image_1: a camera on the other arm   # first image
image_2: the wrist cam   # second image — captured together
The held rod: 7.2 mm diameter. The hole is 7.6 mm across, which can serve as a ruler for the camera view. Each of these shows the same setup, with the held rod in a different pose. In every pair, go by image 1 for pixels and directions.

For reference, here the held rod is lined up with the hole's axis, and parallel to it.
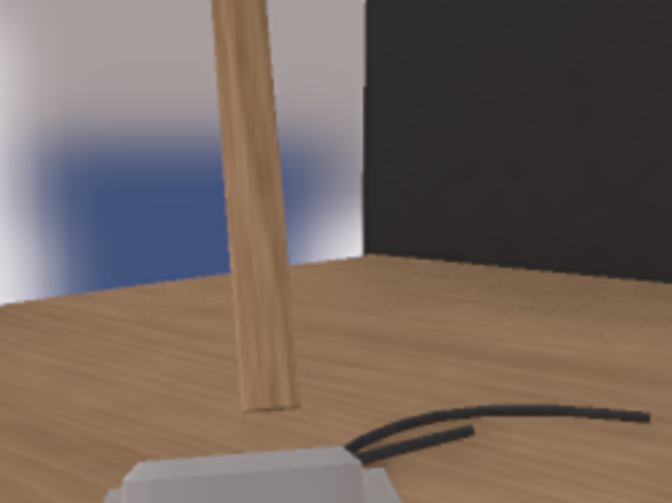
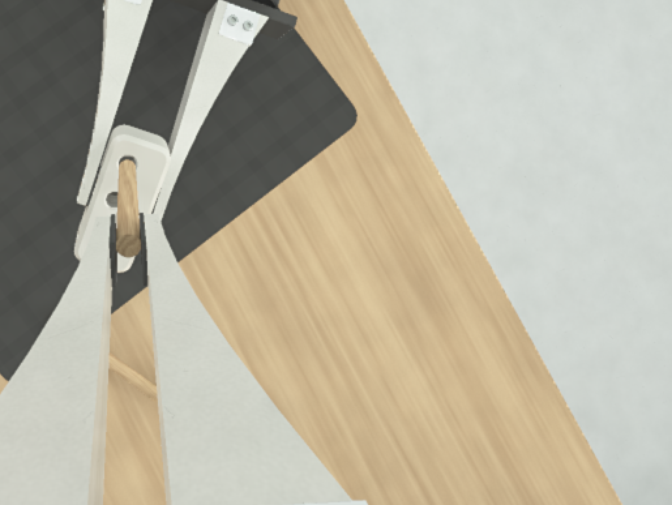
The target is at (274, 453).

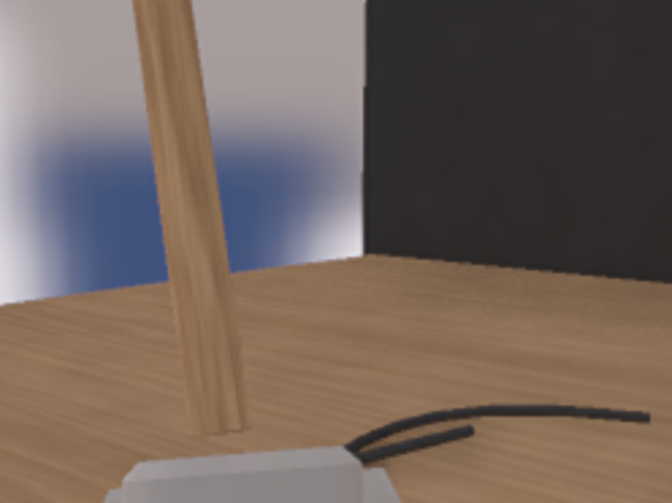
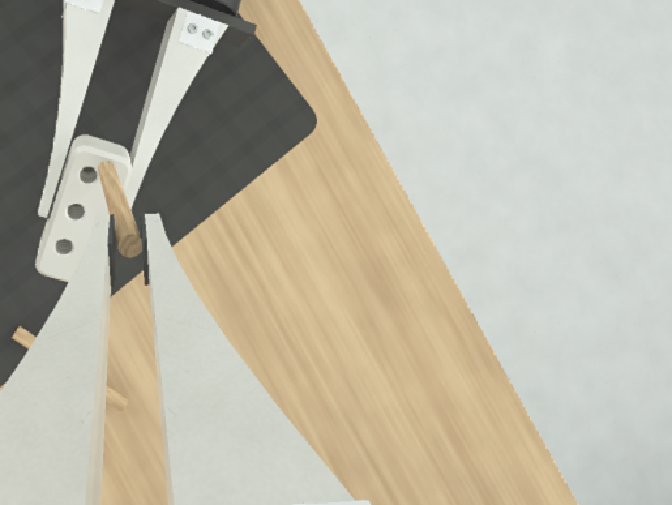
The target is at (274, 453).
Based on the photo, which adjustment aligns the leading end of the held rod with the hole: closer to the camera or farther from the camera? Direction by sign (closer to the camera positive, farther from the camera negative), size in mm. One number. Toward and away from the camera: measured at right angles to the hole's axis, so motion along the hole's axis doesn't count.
-6.2
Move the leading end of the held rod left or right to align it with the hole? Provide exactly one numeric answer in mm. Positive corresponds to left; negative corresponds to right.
-6.1
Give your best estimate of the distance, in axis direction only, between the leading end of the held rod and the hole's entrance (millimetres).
2.6 mm

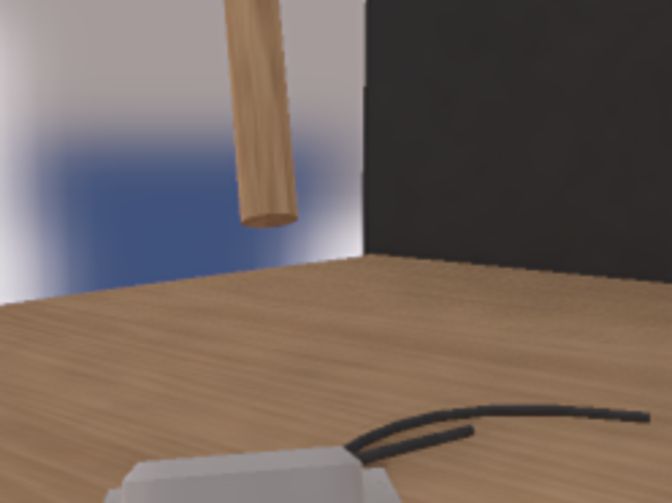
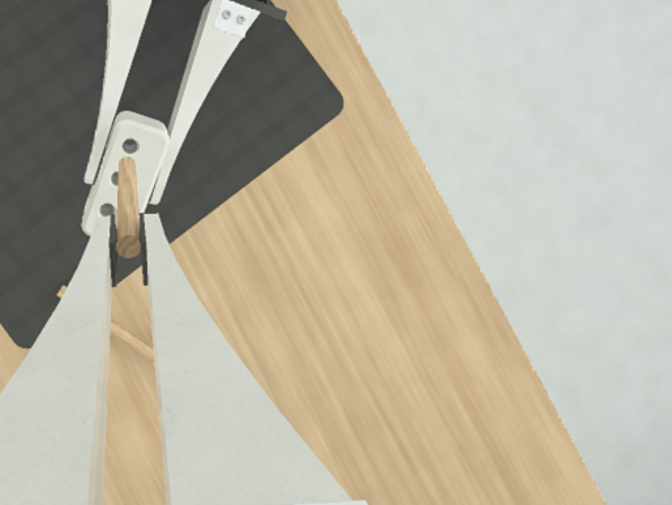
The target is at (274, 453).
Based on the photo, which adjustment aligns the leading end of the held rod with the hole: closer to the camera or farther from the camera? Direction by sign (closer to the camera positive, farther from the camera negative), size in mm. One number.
0.0
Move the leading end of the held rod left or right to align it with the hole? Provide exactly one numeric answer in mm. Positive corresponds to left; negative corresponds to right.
1.7
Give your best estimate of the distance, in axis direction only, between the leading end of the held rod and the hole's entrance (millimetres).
29.0 mm
